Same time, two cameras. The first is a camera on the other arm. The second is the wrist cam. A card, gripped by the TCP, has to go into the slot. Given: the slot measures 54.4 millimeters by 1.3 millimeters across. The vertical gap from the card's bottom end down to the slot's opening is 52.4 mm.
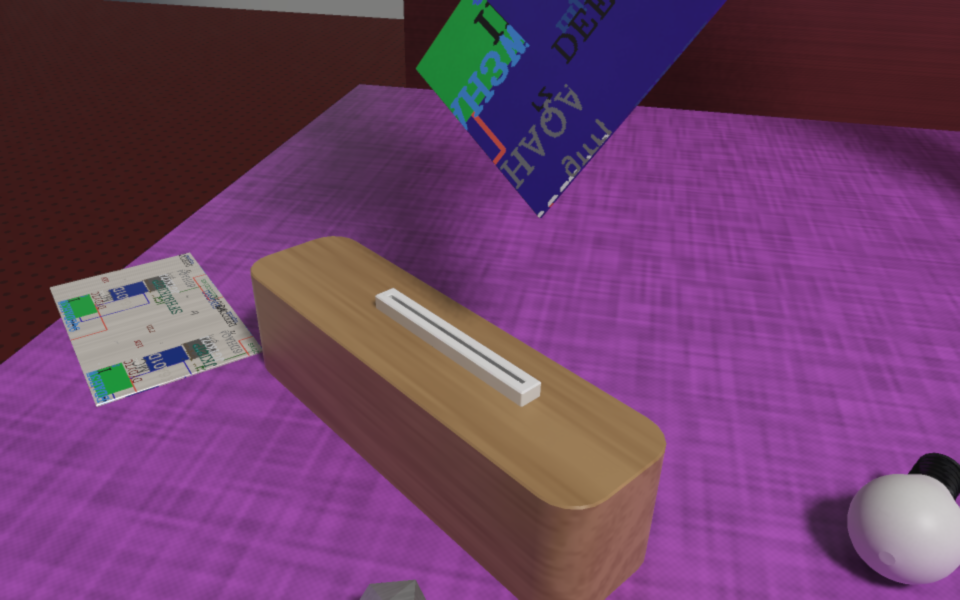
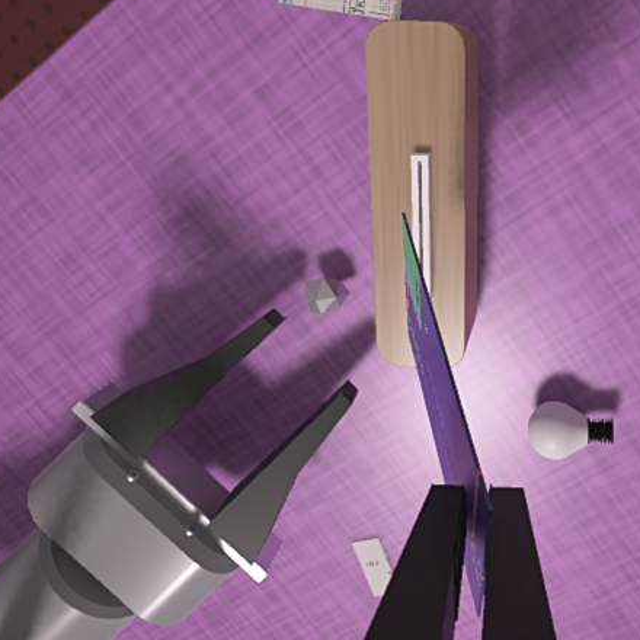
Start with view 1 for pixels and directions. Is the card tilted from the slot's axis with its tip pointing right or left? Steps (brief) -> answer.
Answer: Tip at [474, 139]
30 mm back along its center line: [553, 34]
If it were straight, that would be at [476, 6]
The difference has a component of 77.4 px right
At about 4.58 px/mm, that's 77.4 / 4.58 = 16.9 mm
Its back end leans asin(16.9 / 30) = 34° that way, so its tip points left
Answer: Left
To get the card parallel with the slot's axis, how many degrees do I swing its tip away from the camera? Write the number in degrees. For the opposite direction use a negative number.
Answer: -3
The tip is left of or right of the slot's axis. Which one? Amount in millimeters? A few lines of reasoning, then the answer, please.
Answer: Tip at [474, 139], slot at [451, 334]
Gap along the axis ≈ 52.4 mm
Pushed straight in, it lands at [471, 324]
Its miss has a component of 20.5 px right
Scale that way ≈ 3.72 px/mm
Offset = 20.5 / 3.72 = 5.5 mm
Answer: Right, 5.5 mm
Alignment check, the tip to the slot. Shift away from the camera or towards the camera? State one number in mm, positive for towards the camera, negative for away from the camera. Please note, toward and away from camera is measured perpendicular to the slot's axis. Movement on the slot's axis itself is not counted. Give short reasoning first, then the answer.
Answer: View 1: tip at [474, 139], slot at [451, 334]
View 2: tip at [406, 278], slot at [420, 229]
Let g be the gap along the axis, d the offset away from view 1's camera, and s the offset to the right in view 1
s ≈ 5.5 mm
In view 1 it looks 46.1 mm out along the axis: 0.83 g + 0.56 d - 0.01 s = 46.1
In view 2 it looks 14.6 mm out along the axis: 0.36 g - 0.93 d + 0.07 s = 14.6
Solving: g = 52.3 mm, d = 4.9 mm
Answer: 4.9
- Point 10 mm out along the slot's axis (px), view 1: [451, 302]
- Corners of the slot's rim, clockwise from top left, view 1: [390, 296], [393, 295], [522, 378], [519, 381]
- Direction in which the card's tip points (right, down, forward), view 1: [-0.58, 0.68, 0.45]
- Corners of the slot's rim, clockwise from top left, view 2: [418, 164], [421, 164], [423, 291], [420, 291]
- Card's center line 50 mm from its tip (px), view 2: [443, 419]
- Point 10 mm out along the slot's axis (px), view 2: [414, 237]
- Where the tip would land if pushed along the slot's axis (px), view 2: [439, 230]
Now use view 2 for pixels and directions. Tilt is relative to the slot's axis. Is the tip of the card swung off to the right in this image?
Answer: No.
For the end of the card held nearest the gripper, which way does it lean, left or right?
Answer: right
